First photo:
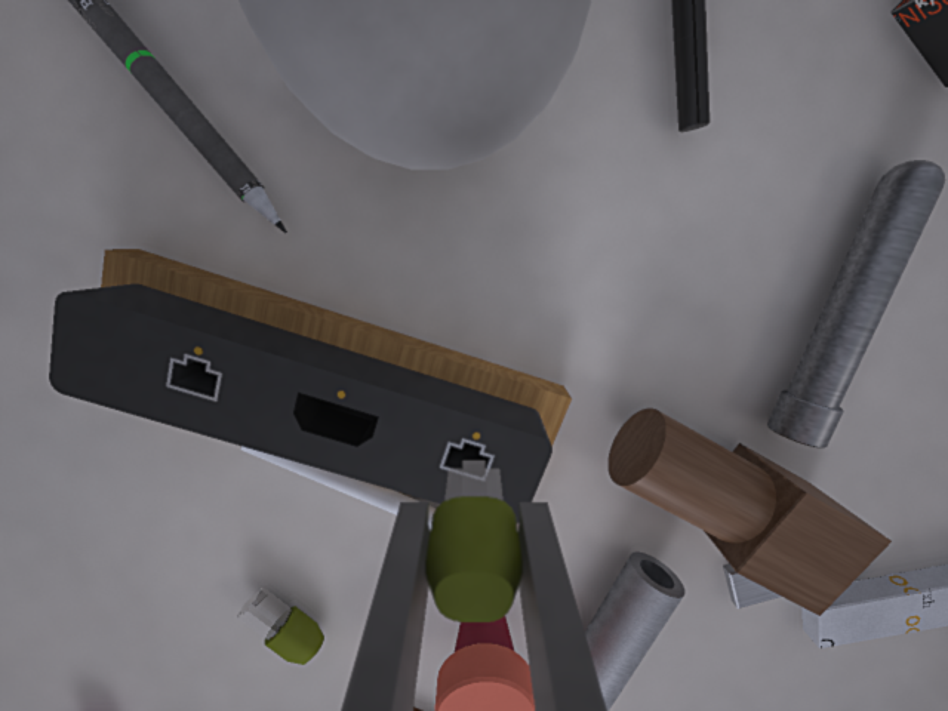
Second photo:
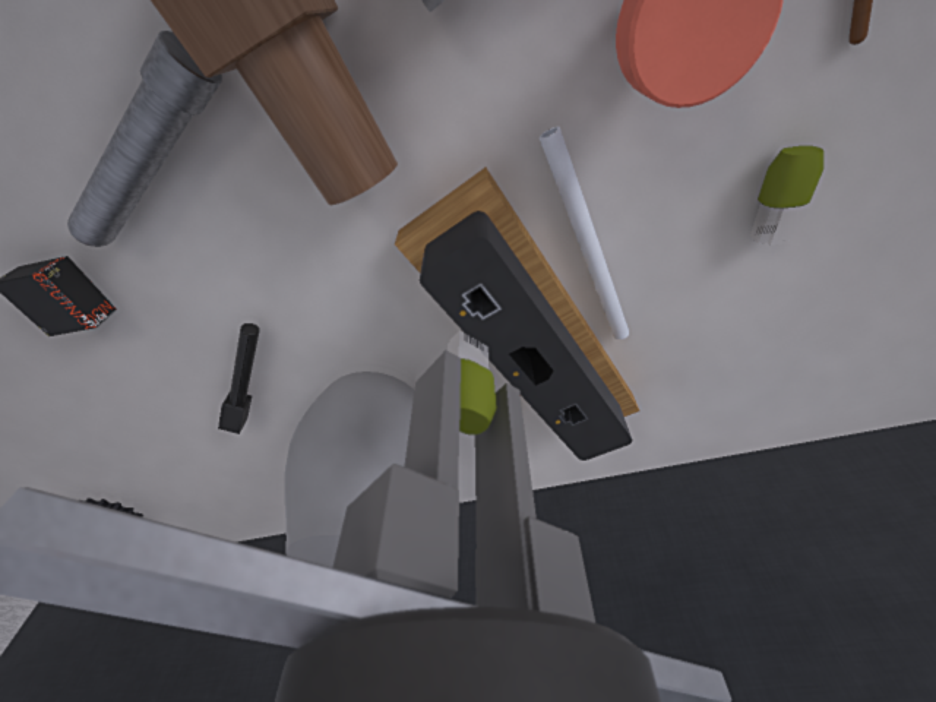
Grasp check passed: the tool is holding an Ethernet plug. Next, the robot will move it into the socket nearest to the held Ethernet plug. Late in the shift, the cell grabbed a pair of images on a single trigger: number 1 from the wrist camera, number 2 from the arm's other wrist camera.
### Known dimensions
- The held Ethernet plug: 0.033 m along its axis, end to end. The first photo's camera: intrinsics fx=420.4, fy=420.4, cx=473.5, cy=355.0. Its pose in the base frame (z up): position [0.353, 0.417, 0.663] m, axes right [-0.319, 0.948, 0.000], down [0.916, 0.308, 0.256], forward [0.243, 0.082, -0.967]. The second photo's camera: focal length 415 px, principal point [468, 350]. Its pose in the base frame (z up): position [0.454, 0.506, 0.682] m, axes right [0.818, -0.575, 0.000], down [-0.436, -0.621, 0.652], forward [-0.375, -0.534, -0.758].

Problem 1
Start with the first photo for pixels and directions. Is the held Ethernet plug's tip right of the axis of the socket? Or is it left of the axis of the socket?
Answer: Right
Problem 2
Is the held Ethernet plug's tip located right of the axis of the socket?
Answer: Yes
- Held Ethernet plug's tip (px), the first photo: [473, 481]
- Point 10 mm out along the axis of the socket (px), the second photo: [482, 318]
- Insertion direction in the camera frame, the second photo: [0.00, -0.65, 0.76]
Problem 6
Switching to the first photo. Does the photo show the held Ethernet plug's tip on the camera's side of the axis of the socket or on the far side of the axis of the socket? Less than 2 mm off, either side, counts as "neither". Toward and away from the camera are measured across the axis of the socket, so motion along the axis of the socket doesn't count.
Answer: Camera's side
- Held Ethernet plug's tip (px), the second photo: [467, 344]
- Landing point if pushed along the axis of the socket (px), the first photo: [473, 442]
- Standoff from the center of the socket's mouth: 20 mm
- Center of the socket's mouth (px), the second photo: [481, 301]
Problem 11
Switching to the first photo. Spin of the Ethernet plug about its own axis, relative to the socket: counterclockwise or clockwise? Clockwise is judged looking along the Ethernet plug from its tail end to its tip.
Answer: Counterclockwise
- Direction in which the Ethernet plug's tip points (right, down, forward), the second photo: [0.00, -0.65, 0.76]
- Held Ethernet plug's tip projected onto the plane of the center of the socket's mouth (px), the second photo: [467, 310]
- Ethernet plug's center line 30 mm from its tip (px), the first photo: [473, 583]
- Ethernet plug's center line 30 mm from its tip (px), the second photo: [467, 413]
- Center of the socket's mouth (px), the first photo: [466, 461]
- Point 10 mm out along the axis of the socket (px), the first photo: [466, 481]
